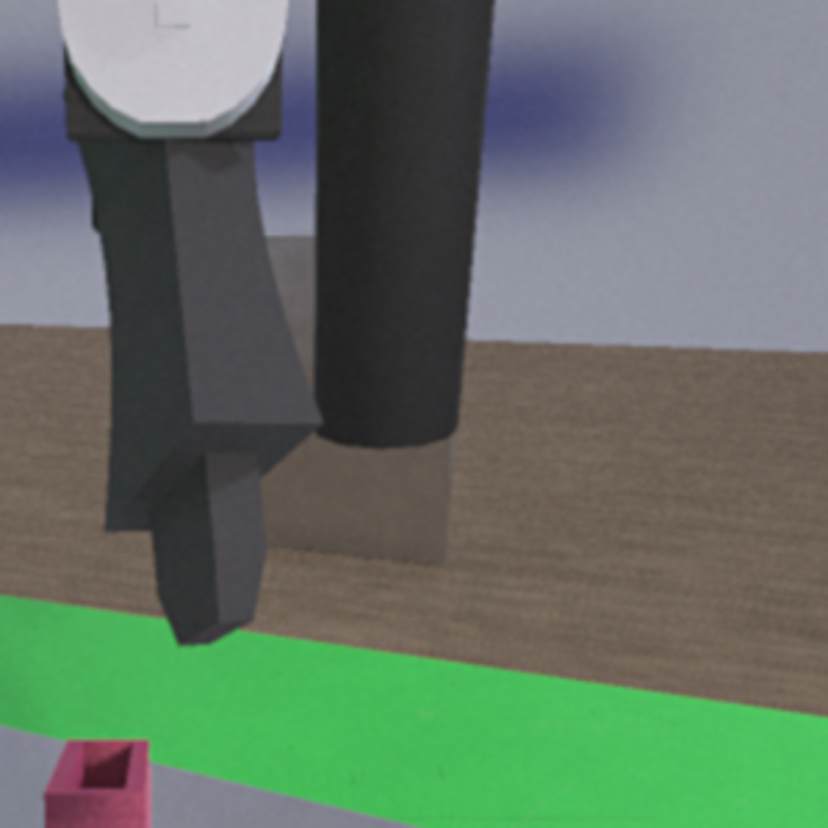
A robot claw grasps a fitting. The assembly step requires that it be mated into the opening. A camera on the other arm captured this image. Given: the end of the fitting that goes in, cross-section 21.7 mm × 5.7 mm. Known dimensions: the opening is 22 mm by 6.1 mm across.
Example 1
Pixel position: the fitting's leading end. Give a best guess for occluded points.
[213, 634]

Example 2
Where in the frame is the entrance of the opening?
[102, 763]

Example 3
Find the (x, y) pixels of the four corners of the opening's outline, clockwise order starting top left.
[82, 742], [133, 742], [125, 788], [65, 788]

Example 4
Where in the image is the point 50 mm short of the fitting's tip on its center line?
[170, 200]

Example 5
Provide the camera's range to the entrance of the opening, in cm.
11.9 cm

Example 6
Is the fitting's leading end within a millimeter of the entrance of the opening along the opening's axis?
no

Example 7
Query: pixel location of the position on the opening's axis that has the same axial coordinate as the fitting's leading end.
[100, 640]

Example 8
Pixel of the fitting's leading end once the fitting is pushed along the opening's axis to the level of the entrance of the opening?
[212, 751]

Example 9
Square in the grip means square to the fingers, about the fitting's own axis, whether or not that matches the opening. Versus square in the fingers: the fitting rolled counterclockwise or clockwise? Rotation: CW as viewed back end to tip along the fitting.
counterclockwise

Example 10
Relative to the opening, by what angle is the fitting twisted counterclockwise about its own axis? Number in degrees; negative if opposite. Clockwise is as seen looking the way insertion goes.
17

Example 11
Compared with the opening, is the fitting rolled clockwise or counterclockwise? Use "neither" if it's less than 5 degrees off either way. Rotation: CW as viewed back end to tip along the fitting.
counterclockwise

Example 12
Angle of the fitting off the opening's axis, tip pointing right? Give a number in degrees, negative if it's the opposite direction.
5

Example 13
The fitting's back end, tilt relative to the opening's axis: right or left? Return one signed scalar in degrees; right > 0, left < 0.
-5

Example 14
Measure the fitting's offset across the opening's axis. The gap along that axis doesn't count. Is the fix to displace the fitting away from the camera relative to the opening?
No

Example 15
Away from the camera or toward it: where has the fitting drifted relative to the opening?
Away from it

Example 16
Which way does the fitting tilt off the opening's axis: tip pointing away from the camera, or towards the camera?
towards
